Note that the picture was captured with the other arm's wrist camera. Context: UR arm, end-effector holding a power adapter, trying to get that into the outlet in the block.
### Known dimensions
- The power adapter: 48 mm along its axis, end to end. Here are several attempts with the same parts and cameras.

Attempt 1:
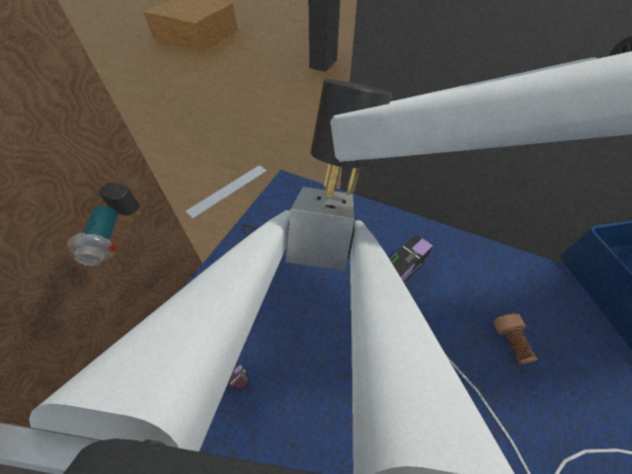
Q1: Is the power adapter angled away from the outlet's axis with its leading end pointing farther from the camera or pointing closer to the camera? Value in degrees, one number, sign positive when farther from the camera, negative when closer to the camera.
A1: 5
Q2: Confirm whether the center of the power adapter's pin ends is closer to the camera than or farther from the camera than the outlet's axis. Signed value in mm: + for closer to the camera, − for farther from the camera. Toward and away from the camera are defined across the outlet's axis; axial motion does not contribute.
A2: -3.4
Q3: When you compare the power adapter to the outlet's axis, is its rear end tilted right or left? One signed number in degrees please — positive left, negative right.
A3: -5

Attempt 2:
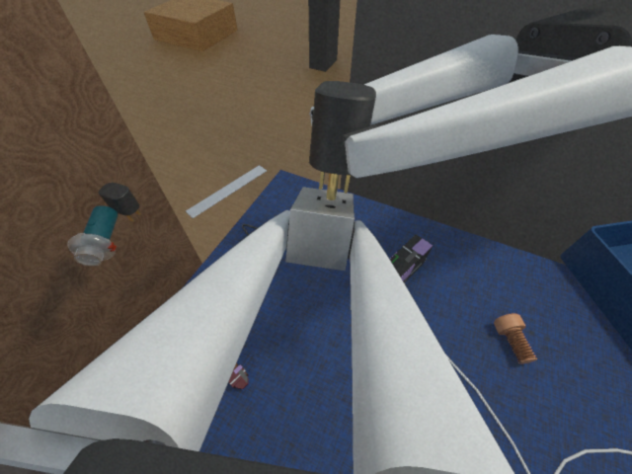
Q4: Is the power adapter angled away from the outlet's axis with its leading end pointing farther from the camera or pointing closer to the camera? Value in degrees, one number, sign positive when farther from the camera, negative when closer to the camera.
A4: 11
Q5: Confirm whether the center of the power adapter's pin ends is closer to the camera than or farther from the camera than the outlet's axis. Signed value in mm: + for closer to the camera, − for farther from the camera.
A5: -4.5
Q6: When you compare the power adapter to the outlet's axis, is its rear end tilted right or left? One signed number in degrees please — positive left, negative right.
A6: 0

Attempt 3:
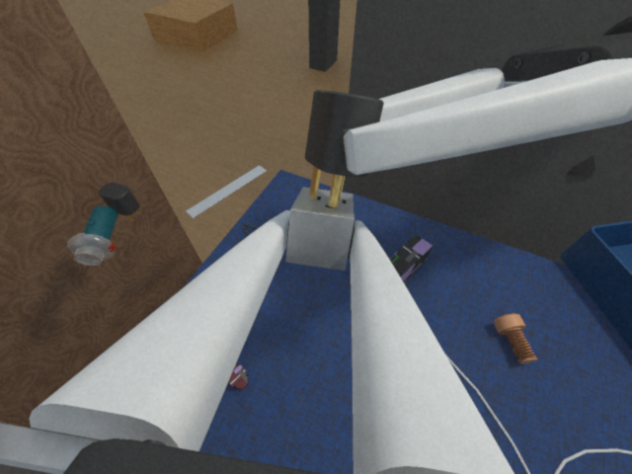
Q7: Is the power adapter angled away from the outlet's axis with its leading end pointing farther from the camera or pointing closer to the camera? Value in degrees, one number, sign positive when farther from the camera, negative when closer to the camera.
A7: 0
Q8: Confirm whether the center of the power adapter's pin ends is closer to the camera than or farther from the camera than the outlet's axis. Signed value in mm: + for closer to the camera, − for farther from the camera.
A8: 1.2
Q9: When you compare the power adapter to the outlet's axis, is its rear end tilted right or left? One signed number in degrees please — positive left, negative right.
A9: -2

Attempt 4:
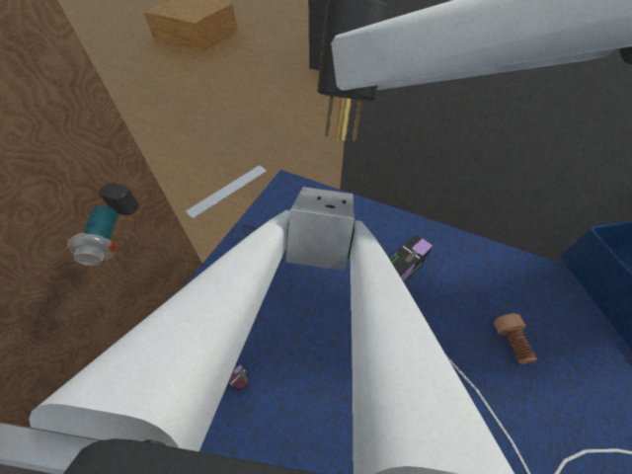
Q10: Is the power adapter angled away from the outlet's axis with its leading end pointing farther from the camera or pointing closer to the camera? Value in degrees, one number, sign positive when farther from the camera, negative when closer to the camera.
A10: 0
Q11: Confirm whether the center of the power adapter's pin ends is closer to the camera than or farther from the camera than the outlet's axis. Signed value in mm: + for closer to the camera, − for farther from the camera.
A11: 0.0
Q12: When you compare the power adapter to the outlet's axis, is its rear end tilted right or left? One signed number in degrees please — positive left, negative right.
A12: 0

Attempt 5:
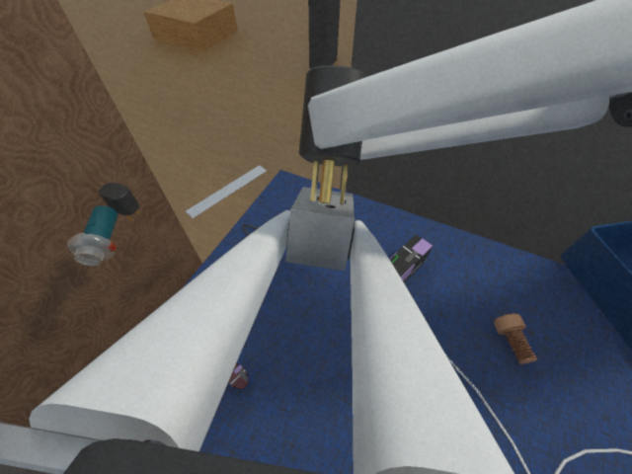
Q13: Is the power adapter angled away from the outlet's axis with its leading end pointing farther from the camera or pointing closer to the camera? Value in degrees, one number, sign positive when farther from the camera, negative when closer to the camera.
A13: -16
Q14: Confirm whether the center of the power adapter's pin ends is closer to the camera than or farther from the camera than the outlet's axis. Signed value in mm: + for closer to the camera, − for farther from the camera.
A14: 19.8
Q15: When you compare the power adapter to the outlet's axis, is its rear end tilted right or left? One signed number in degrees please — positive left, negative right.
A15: 2

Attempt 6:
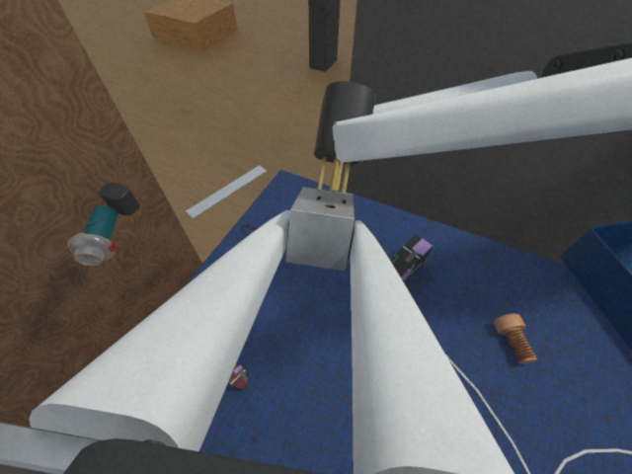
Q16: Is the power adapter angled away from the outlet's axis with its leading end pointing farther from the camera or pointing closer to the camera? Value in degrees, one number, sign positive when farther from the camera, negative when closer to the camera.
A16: -20
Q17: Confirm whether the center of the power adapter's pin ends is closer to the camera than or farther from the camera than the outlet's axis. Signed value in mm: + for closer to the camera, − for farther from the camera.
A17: -9.0
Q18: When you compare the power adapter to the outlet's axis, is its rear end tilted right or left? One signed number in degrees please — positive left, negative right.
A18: -1

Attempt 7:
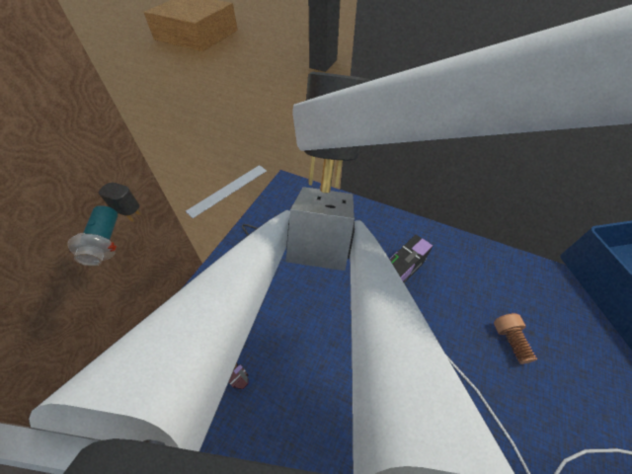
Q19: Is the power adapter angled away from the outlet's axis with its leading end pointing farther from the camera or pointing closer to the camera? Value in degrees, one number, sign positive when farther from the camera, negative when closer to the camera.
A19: 3
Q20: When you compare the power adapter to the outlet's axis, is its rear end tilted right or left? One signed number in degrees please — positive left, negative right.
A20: 0

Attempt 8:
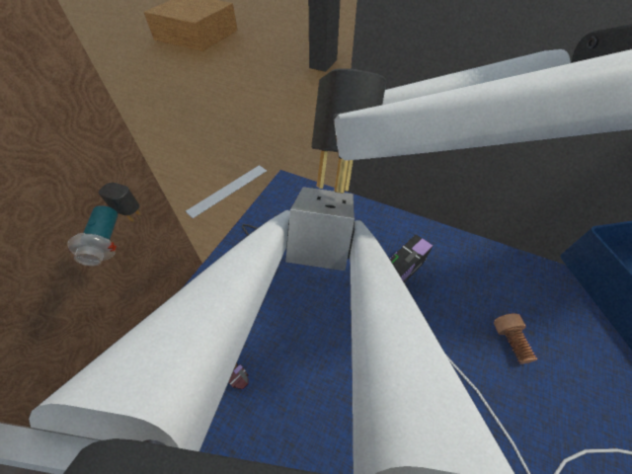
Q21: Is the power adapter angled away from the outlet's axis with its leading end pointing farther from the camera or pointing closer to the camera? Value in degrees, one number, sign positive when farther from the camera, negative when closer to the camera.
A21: -8
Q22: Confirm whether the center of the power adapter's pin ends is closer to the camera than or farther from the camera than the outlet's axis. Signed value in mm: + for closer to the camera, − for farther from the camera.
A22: 2.8
